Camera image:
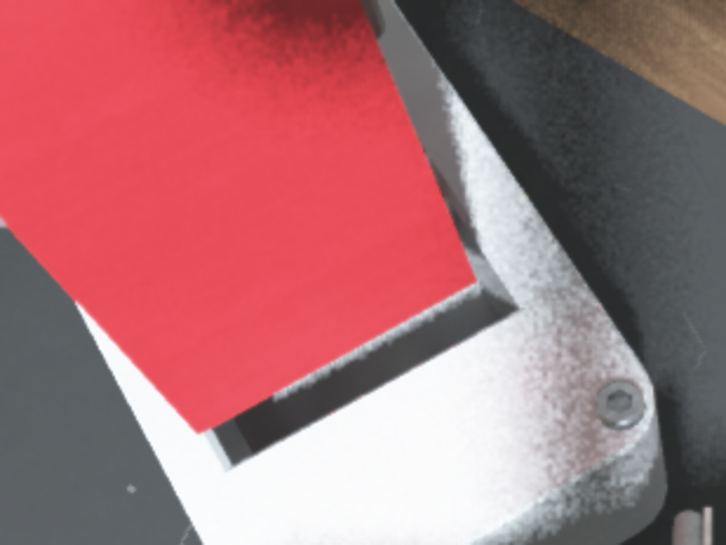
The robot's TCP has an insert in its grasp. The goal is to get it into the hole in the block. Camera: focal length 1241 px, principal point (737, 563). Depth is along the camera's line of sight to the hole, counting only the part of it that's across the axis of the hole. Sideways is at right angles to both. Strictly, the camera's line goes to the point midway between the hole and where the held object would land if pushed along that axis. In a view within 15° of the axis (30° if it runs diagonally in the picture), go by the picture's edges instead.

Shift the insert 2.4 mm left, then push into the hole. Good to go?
Not yet. That move goes the wrong way. Tilt the insert's top 8° to the near side, pivoting on its leading end. Shift the insert 2.4 mm right. Then slide it straight in.
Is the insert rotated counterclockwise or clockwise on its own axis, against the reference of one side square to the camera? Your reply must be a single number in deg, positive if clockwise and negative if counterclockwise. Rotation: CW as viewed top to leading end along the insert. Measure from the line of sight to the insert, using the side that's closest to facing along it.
0
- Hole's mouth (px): (304, 262)
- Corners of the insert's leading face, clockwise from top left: (88, 230), (348, 98), (477, 281), (197, 435)
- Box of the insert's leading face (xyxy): [88, 98, 477, 435]
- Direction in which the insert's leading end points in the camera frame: [0.07, 0.42, 0.91]
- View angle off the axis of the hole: 36°
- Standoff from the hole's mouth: 4.4 mm
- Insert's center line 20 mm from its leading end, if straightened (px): (215, 159)
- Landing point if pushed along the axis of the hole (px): (289, 273)
